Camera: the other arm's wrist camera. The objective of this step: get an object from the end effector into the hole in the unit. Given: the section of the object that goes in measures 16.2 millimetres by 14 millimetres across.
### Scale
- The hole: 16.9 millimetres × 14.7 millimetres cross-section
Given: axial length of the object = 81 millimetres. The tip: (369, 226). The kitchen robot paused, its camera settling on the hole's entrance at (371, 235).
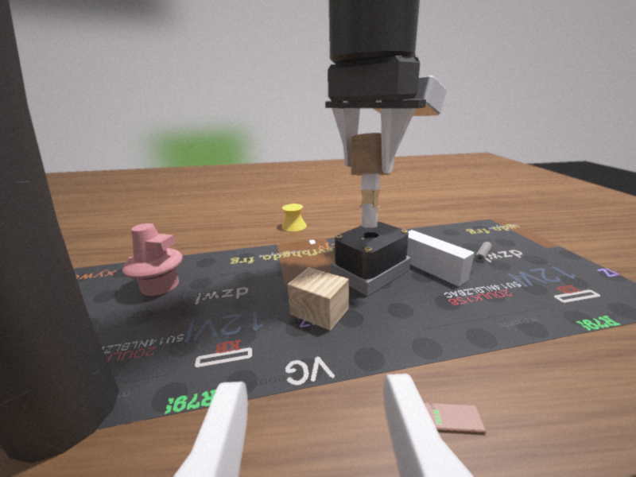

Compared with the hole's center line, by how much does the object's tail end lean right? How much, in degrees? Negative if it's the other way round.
-1
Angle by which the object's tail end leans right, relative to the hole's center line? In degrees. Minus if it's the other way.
-1
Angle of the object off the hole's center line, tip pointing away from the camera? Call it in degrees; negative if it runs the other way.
-17
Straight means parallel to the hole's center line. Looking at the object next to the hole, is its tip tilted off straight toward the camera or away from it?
Its tip is tilted off toward the camera.
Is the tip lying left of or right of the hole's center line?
Left
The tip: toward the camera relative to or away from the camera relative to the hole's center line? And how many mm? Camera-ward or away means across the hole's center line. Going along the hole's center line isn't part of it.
Can't tell exactly from this view: probably between 8.0 mm toward and 2.0 mm away. I'd look again from closer, or from another side.
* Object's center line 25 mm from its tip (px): (370, 199)
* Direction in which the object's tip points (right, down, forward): [0.00, 0.99, 0.14]
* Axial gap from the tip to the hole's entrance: 11.0 mm
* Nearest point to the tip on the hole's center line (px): (371, 224)
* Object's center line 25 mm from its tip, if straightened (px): (370, 201)
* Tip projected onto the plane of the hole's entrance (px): (369, 237)
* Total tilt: 17 degrees
